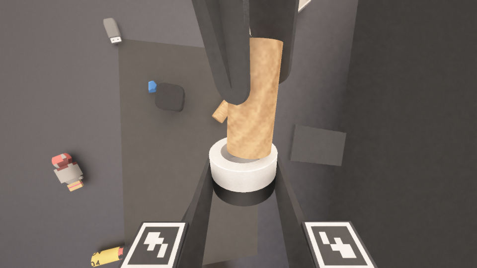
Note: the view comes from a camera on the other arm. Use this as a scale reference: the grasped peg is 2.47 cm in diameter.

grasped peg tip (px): [248, 149]
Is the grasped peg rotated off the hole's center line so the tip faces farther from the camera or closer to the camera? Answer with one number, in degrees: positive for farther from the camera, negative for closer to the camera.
-8
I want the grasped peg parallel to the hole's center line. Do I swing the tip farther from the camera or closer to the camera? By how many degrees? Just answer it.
farther, 8 degrees
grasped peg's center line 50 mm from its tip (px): [255, 52]
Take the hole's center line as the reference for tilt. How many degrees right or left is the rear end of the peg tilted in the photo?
4° right.
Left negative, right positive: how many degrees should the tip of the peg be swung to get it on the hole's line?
4°
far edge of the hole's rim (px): [243, 139]
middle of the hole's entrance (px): [242, 149]
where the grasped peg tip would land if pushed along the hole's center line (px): [248, 152]
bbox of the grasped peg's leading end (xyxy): [226, 141, 270, 159]
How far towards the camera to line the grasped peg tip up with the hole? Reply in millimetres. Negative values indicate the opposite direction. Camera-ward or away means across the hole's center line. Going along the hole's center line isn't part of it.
-3
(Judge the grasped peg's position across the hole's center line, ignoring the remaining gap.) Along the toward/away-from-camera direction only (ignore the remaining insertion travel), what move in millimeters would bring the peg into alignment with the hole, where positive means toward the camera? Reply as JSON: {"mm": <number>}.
{"mm": -3}
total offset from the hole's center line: 4 mm
